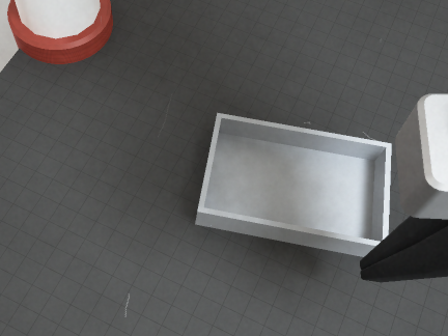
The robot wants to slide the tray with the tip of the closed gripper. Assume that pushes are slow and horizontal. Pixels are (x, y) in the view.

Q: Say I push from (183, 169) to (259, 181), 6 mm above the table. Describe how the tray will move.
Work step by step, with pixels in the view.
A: In the view, it goes mostly right.
The center of mass is at (292, 186).
The push's line passes through the center of mass.
Pushing right, through the center of mass, slides it with almost no turn.
Answer: It slides along with almost no turn.
